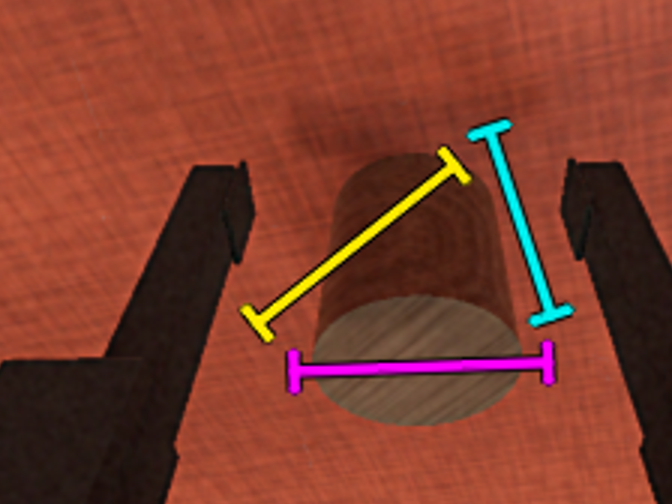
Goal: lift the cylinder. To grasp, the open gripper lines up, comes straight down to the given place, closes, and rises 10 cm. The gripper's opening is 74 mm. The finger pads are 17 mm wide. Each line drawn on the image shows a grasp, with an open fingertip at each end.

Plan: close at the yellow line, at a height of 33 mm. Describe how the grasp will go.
A finger catches its edge, and pushes it aside.
